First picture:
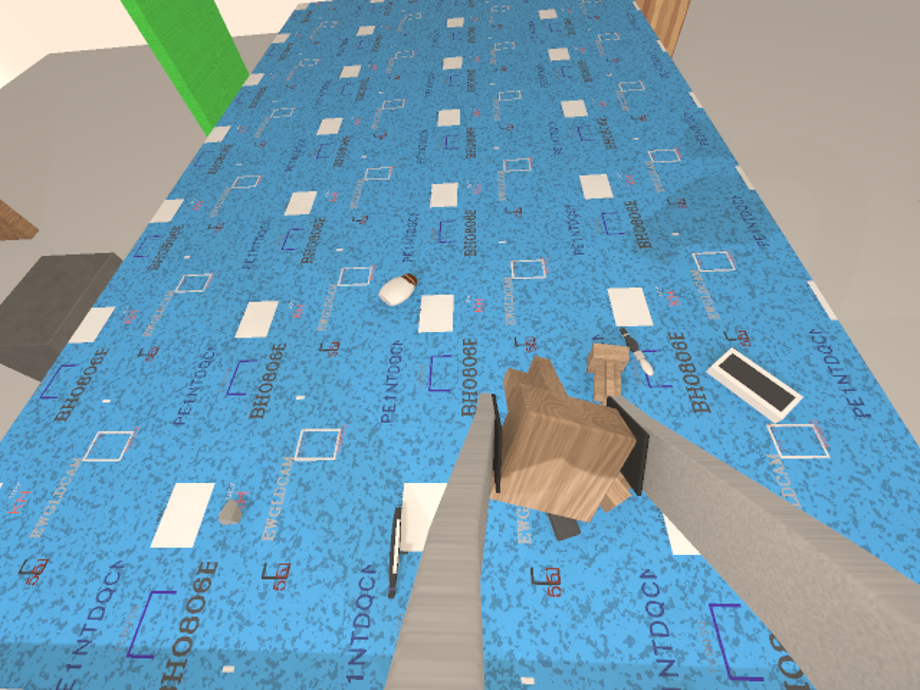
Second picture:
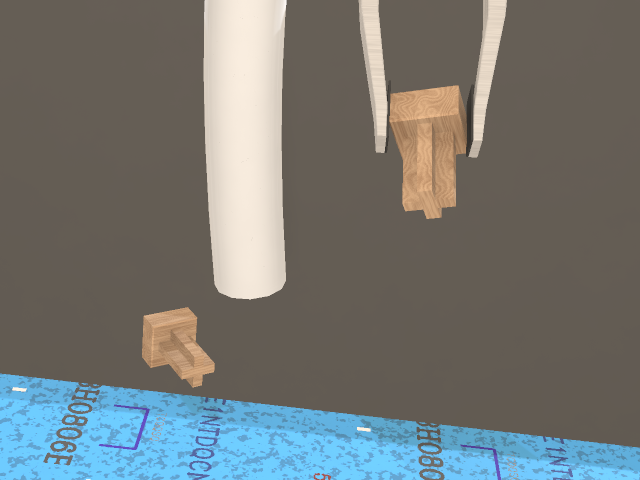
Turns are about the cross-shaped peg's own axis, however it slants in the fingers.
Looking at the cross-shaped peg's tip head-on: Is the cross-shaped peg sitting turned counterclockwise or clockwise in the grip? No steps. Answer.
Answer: counterclockwise
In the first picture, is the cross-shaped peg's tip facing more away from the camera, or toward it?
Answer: away
